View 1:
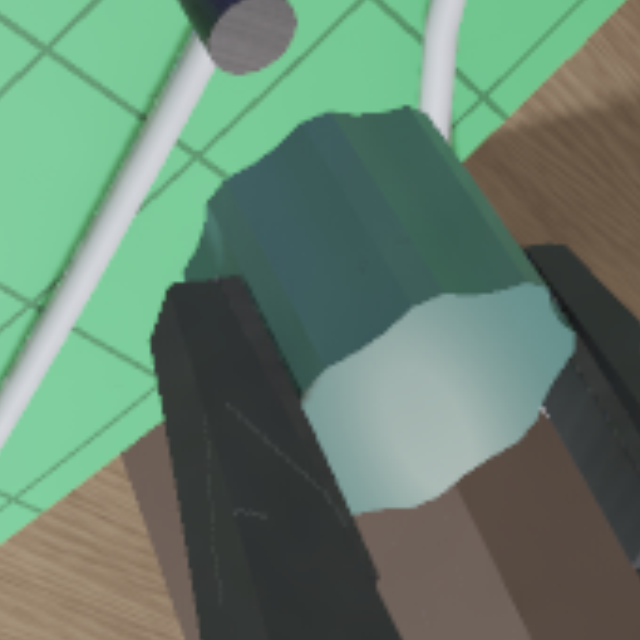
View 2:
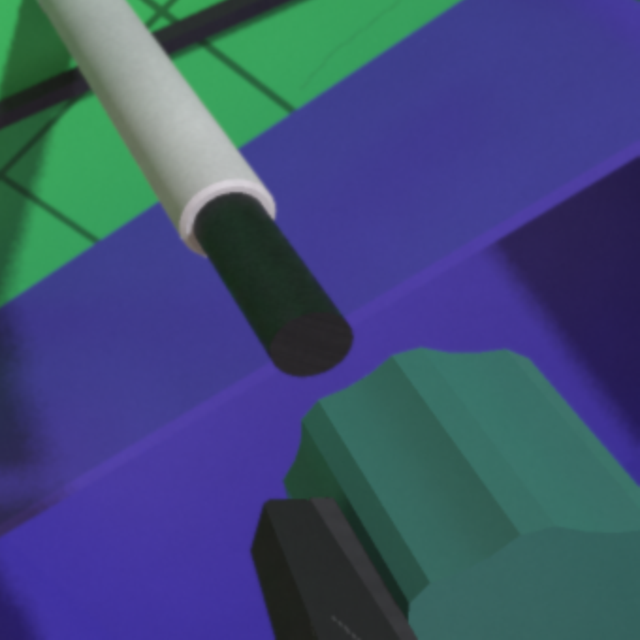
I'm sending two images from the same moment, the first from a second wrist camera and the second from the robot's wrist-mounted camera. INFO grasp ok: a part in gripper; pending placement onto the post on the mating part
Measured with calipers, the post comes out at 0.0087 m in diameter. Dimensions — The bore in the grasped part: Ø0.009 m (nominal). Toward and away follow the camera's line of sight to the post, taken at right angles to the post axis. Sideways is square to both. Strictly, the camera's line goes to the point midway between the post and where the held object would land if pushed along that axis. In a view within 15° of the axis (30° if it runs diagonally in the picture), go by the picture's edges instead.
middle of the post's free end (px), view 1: (253, 35)
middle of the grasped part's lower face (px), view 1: (323, 224)
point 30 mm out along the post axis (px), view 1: (389, 263)
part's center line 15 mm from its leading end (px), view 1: (396, 353)
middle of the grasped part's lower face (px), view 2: (422, 450)
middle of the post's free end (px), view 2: (311, 345)
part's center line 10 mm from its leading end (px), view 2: (479, 534)
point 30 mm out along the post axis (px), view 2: (459, 564)
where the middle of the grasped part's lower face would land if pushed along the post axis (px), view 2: (325, 313)
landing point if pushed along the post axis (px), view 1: (237, 74)
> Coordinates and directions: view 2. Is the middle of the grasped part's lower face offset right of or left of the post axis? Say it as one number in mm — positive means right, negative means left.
3.0
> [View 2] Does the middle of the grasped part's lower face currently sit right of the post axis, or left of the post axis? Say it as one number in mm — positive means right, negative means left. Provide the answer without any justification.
3.0
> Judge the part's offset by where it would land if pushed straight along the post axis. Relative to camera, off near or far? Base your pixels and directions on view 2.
Near
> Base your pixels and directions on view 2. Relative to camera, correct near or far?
Far
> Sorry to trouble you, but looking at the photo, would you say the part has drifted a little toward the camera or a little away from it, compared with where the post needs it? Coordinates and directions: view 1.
away
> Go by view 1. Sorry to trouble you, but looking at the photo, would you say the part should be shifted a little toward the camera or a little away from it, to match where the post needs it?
toward
